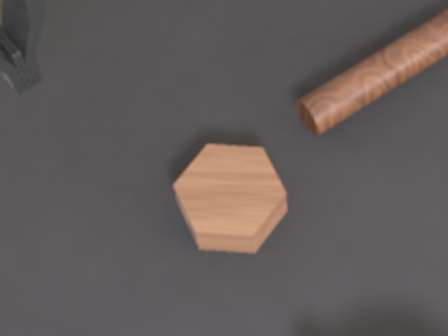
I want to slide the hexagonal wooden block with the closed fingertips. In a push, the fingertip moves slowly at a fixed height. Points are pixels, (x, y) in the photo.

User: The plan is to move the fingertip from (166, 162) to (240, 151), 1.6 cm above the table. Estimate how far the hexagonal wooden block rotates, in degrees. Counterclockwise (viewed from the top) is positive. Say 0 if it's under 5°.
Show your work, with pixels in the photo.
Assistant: In the photo, it goes mostly right.
The center of mass is at (231, 198).
The push's line passes above the center of mass.
Pushing right, above the center of mass, turns it clockwise.
Answer: -35
